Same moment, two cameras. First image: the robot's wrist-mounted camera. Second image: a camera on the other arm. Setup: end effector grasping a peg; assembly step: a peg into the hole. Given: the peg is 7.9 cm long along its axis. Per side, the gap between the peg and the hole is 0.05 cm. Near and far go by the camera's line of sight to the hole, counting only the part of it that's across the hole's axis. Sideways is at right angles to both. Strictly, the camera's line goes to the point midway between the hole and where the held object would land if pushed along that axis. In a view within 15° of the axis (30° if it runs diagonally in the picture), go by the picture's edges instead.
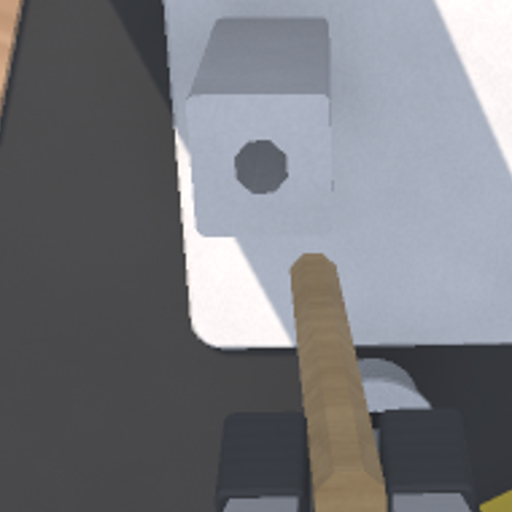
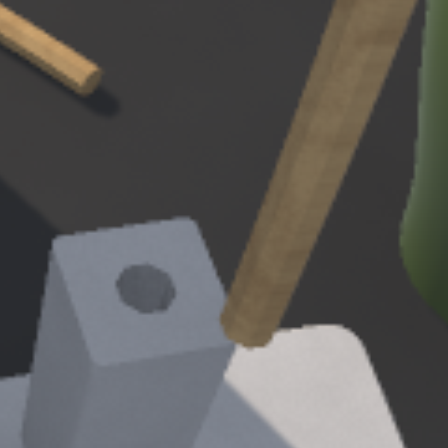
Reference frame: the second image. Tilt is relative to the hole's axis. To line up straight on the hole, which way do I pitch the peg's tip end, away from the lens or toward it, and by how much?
Away from the lens, 6°
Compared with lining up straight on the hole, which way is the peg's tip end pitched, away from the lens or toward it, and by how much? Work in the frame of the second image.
Toward the lens, 6°
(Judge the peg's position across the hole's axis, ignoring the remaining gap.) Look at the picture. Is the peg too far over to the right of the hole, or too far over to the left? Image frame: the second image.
right
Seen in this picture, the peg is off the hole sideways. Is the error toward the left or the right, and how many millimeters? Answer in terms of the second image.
Toward the right, 14.0 mm
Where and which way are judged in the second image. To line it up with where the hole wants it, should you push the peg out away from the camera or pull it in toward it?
Push out
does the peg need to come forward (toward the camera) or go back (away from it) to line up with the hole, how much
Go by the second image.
back, 6.7 mm
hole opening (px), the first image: (261, 167)
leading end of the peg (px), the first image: (313, 276)
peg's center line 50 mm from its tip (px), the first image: (333, 396)
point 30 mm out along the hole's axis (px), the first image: (251, 233)
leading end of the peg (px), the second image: (247, 325)
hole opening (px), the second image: (146, 288)
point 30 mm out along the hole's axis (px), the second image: (186, 146)
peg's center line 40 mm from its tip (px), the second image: (341, 92)
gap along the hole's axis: 9.7 mm
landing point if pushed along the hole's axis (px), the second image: (230, 364)
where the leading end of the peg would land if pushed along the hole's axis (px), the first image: (314, 253)
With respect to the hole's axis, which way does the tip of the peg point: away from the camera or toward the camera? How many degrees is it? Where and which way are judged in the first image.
away, 5°
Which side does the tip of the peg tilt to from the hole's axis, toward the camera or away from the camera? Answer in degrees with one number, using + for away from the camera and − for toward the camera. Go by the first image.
5
